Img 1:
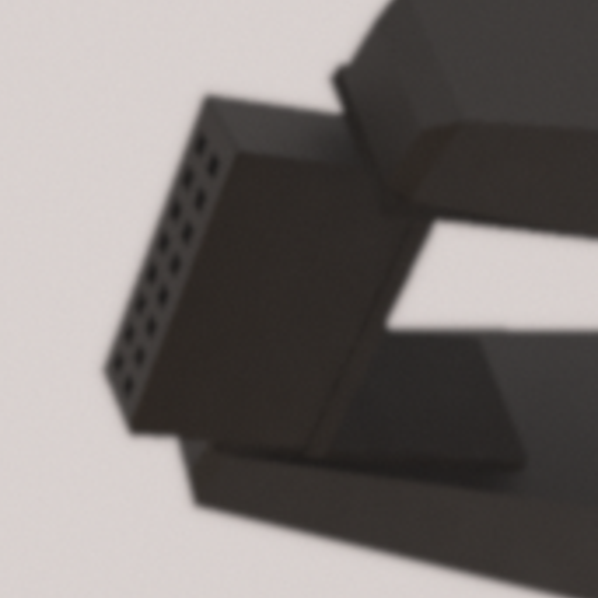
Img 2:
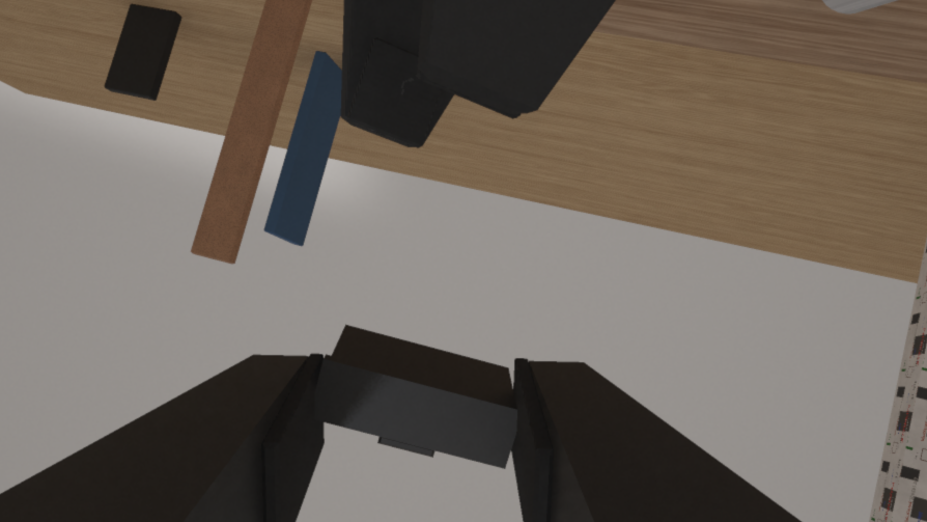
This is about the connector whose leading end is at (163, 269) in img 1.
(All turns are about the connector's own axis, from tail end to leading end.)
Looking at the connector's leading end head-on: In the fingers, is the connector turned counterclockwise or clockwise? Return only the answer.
counterclockwise

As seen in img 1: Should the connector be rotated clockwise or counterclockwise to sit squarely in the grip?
clockwise

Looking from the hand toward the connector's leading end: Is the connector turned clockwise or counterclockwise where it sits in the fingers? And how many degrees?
clockwise, 14 deg
